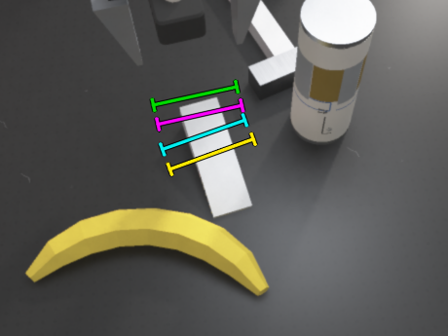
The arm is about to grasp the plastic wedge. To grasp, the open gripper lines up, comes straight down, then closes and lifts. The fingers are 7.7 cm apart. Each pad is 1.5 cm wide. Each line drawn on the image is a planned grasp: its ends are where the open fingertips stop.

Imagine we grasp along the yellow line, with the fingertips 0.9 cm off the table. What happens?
It's held firmly, and lifts cleanly.
